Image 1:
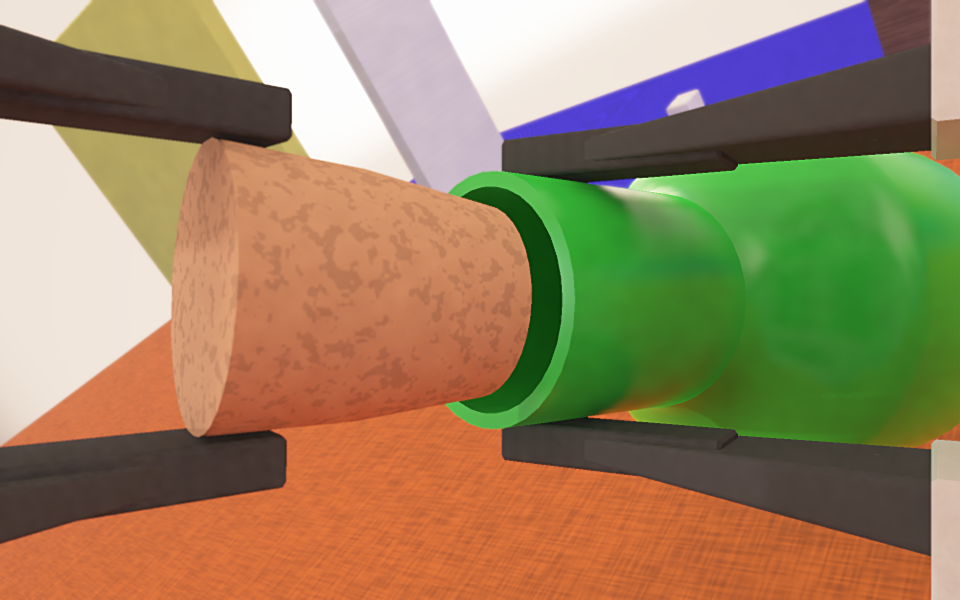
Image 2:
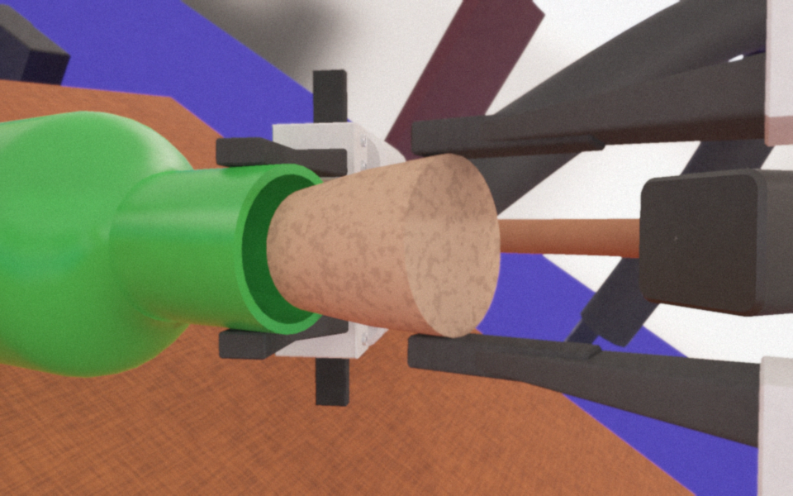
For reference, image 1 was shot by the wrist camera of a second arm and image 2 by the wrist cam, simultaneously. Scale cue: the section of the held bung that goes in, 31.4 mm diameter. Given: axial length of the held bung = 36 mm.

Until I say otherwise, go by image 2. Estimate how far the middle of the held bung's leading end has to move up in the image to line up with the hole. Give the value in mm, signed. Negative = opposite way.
0

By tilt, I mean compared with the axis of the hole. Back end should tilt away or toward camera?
away

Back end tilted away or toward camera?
toward

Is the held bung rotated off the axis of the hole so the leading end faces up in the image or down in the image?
down

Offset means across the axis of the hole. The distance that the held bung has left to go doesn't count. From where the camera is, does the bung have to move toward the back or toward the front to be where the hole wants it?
front
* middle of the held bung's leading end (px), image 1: [475, 300]
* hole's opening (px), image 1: [482, 300]
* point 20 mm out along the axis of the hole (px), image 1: [358, 300]
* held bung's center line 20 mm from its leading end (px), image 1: [338, 293]
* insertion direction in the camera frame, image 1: [0.78, 0.00, 0.62]
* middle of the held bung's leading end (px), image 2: [312, 249]
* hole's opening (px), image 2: [294, 249]
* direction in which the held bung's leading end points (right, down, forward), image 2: [-0.80, 0.02, 0.60]
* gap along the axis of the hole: 3 mm
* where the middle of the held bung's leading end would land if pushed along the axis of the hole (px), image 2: [301, 249]
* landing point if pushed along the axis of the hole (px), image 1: [492, 300]
